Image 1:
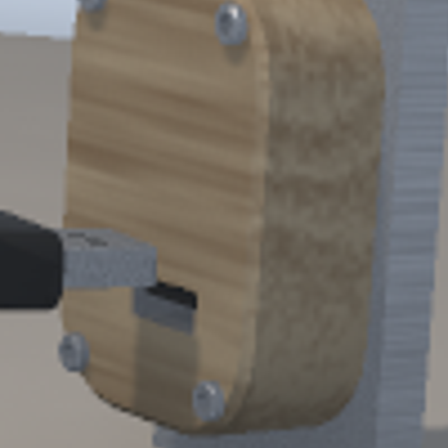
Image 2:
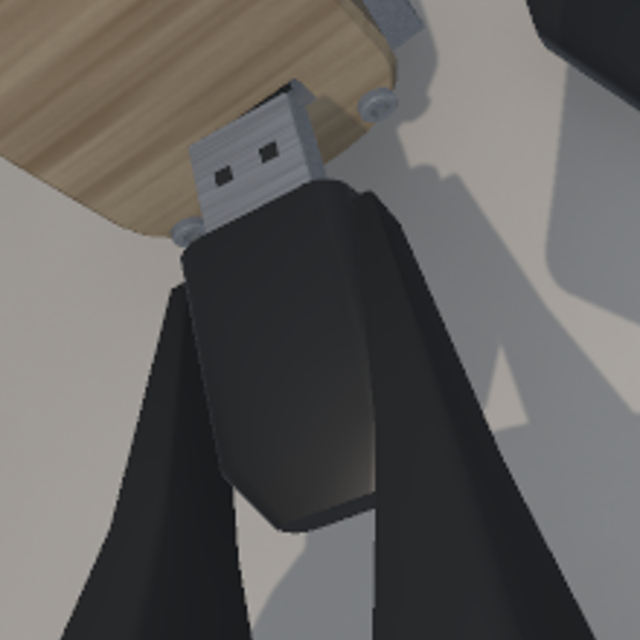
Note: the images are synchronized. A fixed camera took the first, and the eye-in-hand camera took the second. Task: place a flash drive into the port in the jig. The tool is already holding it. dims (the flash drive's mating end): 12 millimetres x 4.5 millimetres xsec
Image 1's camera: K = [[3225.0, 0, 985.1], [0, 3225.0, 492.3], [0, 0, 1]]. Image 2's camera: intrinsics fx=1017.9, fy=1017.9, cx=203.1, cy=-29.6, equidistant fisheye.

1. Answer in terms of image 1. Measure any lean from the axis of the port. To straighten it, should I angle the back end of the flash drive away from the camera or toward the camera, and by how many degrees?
Toward the camera, 7.4 degrees
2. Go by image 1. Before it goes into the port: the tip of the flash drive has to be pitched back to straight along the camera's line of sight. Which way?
Away from the lens
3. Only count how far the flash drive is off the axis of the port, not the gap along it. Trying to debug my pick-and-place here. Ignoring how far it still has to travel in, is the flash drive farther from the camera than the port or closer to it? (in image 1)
Closer
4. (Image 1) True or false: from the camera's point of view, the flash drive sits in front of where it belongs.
True
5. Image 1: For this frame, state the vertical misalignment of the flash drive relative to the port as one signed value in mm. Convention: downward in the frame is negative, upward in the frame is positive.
+5.4 mm
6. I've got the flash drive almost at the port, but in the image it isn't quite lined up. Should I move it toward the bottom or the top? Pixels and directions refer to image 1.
bottom
